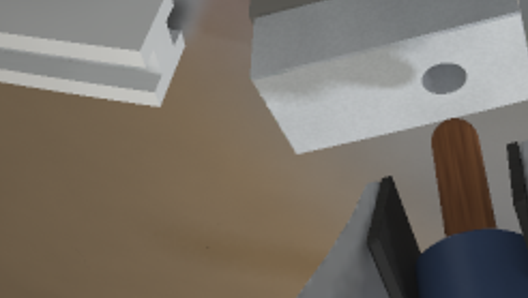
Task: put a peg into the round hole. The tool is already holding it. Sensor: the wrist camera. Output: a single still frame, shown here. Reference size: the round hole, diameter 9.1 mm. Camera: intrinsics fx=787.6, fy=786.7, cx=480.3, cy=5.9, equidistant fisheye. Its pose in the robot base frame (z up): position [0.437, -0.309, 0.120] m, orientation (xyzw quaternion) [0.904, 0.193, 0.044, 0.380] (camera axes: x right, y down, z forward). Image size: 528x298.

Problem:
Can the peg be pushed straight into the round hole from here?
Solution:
Yes. It's lined up and straight, so push it straight in.
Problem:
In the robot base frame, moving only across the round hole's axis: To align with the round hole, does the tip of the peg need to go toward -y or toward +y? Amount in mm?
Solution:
0 mm
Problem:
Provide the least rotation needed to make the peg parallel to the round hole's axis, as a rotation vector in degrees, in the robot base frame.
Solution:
[0, 0, 0]
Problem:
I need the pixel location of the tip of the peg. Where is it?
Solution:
x=452, y=123
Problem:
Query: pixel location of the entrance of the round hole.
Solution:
x=444, y=78
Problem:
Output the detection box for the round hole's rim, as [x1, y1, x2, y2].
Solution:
[421, 62, 467, 94]
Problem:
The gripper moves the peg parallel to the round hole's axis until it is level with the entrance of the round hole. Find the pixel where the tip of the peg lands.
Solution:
x=444, y=78
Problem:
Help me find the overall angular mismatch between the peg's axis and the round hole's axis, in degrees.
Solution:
0
